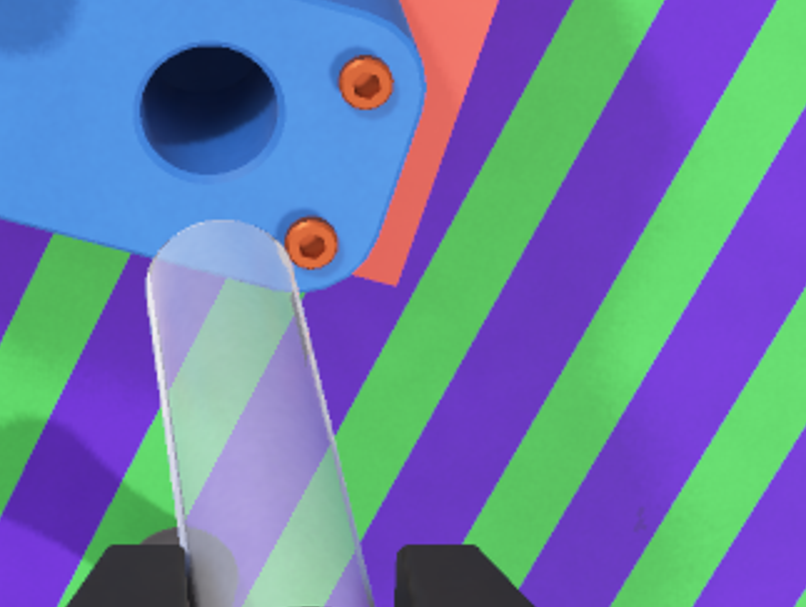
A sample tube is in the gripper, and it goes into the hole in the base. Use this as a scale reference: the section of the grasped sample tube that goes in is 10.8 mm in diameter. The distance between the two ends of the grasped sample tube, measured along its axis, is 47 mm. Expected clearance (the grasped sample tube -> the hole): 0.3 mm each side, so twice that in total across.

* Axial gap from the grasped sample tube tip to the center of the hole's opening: 22 mm
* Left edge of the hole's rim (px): (140, 119)
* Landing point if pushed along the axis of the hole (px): (208, 161)
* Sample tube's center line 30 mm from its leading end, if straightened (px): (236, 486)
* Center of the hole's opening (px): (209, 113)
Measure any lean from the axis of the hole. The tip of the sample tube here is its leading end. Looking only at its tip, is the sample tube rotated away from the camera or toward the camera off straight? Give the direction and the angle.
Toward the camera, 10°
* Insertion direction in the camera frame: [0.00, -0.33, 0.94]
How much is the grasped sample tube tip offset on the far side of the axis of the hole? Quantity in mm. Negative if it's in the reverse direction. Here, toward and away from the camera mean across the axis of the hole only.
+4
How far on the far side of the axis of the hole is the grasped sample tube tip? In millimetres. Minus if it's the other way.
+4
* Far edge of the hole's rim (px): (214, 177)
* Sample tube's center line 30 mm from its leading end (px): (271, 554)
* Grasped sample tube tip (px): (218, 275)
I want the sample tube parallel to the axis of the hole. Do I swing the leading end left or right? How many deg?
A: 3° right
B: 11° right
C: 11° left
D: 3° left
A
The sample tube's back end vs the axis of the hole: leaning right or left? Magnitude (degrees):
Right, 3°
